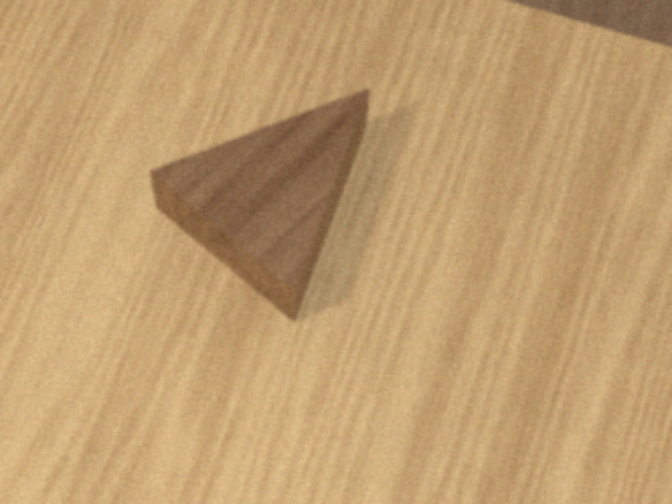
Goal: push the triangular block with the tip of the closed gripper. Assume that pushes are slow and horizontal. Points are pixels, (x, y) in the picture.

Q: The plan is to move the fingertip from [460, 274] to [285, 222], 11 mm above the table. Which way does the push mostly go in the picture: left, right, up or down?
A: left

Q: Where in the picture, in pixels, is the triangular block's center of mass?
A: [272, 199]

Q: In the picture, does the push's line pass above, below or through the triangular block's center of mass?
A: Below it

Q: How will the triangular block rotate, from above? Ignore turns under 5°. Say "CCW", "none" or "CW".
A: CW
